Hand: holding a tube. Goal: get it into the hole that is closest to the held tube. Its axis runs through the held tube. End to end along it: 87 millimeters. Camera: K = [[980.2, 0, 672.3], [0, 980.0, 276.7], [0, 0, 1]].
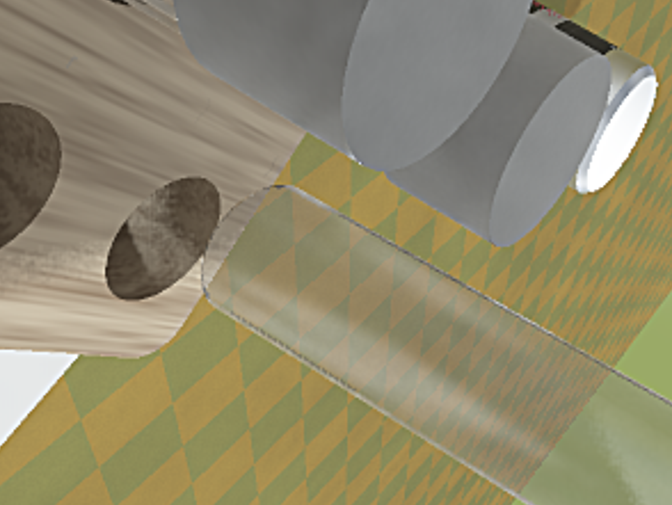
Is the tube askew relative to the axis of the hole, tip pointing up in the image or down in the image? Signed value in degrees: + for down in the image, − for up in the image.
+1

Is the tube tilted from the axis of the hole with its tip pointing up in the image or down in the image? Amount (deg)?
Down, 1 degree

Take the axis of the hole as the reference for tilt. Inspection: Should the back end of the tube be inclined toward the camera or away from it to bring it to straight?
The back end should be inclined 8° away from the camera.

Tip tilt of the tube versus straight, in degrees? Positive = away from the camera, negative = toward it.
+8°

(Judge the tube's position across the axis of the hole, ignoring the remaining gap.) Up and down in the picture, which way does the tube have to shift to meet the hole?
Down

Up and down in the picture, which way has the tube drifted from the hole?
Up

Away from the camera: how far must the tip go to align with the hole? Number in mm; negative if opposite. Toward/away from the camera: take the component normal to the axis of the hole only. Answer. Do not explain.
+9.4

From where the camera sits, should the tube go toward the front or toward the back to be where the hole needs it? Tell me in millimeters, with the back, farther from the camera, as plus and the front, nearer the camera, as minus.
+9.4 mm
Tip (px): [254, 245]
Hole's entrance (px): [166, 239]
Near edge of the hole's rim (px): [128, 217]
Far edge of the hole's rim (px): [199, 258]
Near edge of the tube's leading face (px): [219, 221]
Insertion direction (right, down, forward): [-0.85, -0.51, 0.13]
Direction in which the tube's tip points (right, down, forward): [-0.85, -0.45, 0.26]
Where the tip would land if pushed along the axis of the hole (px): [155, 183]
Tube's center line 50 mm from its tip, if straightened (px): [600, 463]
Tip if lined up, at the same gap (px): [259, 298]
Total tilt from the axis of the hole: 8 degrees
